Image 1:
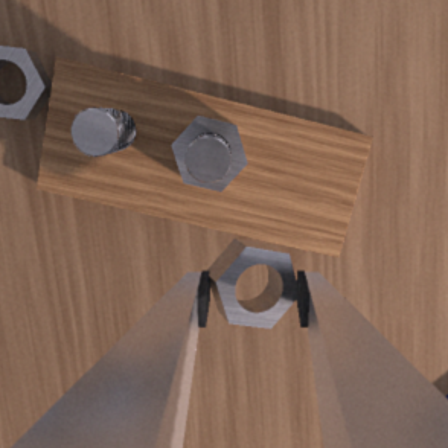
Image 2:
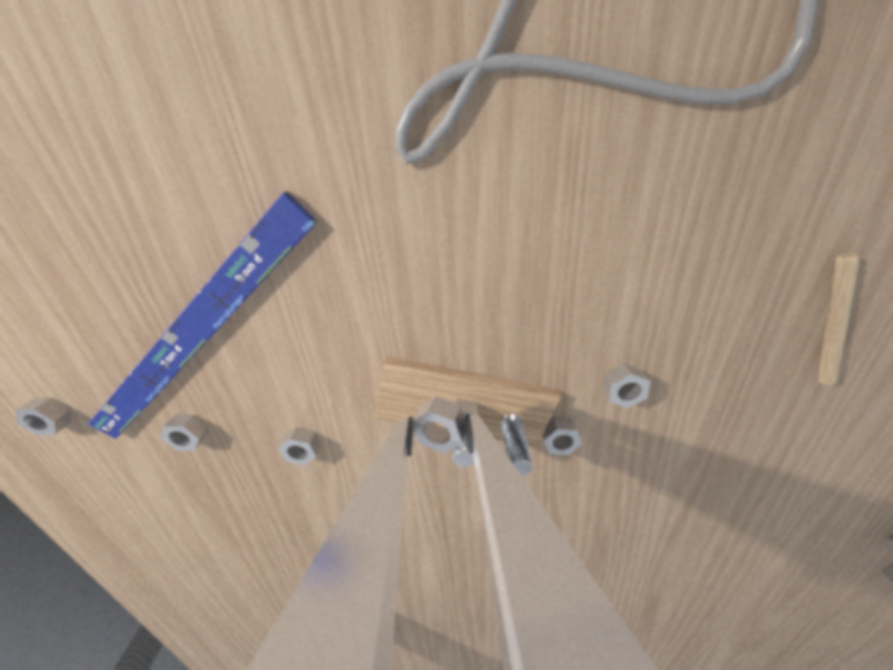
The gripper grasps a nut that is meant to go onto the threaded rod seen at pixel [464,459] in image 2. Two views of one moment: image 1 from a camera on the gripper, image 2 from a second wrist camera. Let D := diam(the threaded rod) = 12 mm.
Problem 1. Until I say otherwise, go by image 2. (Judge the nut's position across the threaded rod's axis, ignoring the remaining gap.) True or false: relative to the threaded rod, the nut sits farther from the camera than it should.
False

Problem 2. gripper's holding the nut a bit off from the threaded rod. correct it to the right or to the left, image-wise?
to the right

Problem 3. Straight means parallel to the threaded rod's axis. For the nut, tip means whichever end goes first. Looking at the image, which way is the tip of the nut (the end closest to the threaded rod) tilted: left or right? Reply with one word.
right

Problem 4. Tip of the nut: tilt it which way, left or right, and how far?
16° to the left

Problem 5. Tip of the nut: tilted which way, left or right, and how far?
16° to the right
